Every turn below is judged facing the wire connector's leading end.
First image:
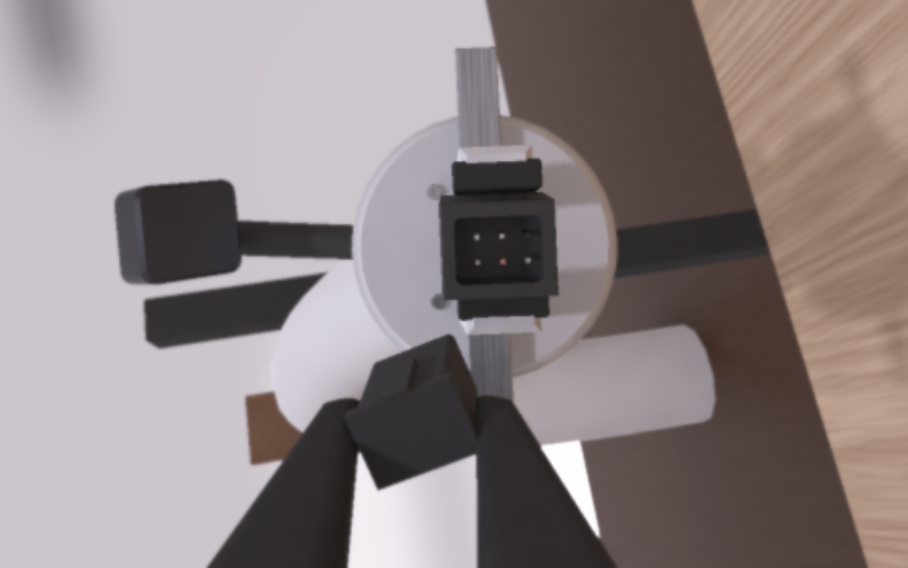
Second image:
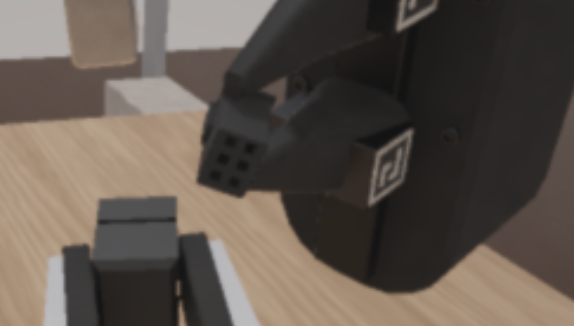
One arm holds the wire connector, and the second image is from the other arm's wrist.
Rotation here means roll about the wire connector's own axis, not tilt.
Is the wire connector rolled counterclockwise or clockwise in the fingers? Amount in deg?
Clockwise, 20°
